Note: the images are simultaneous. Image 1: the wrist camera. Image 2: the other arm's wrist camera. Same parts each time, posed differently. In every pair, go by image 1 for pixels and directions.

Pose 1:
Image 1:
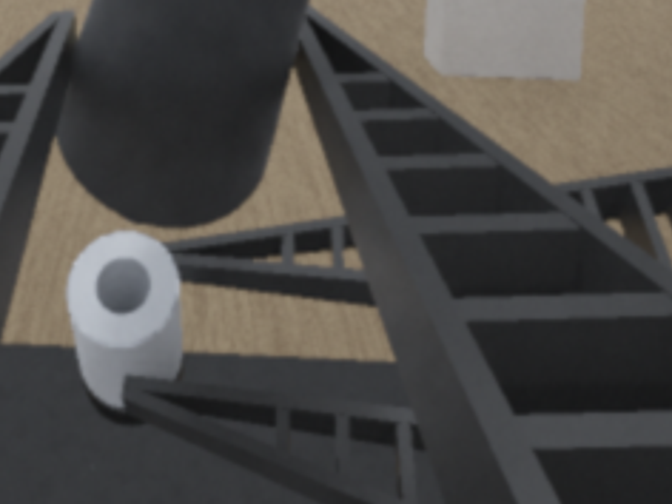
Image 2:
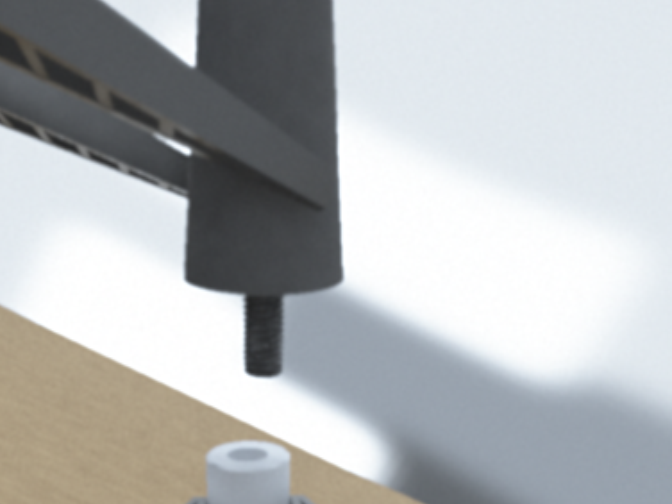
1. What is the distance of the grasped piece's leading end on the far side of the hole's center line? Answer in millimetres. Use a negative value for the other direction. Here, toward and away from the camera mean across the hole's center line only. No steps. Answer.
2.2
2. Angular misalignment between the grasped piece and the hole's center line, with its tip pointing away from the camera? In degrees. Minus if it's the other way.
3.5
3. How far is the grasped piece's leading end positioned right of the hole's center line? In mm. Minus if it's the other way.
3.7
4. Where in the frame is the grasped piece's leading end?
(138, 199)

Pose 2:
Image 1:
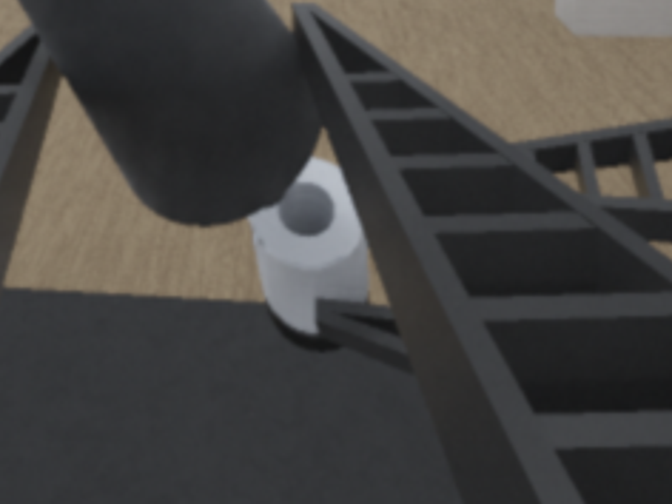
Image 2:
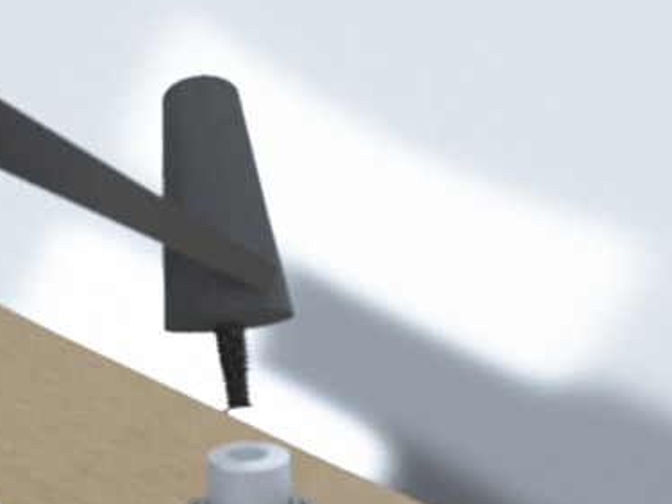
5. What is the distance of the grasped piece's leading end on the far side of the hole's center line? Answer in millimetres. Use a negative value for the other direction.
-0.4
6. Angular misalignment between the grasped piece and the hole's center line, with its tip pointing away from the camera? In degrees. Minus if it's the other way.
2.8
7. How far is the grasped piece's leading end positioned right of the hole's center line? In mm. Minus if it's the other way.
-5.6
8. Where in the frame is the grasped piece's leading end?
(264, 183)

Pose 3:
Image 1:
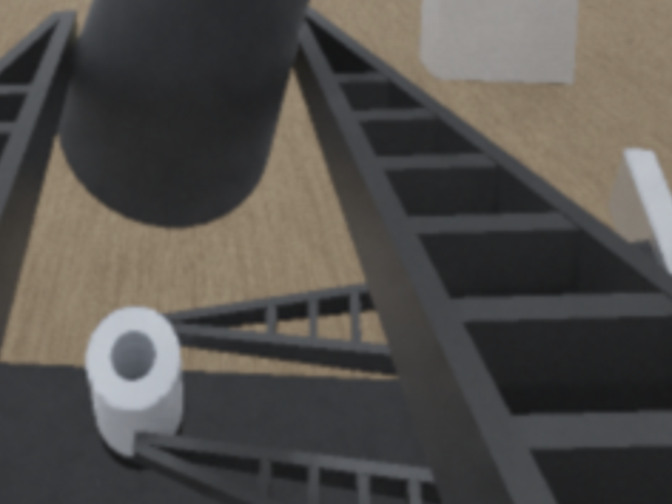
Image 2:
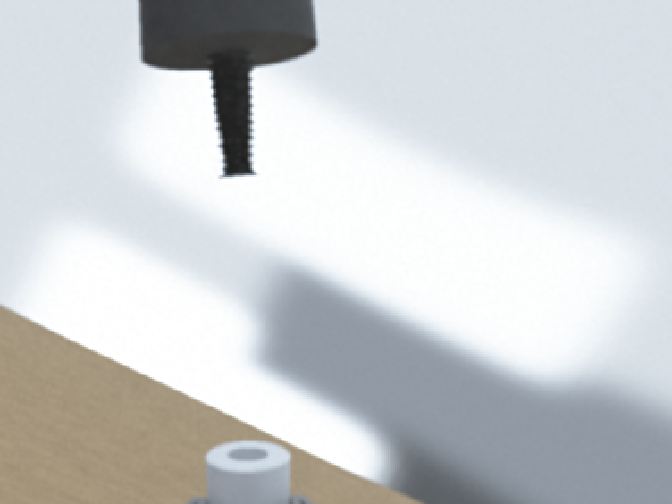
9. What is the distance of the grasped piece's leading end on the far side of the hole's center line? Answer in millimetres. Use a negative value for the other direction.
-2.0
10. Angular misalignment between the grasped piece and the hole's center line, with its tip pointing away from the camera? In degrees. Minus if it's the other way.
7.0
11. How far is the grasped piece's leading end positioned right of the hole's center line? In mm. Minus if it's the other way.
4.5
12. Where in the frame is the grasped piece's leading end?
(142, 188)
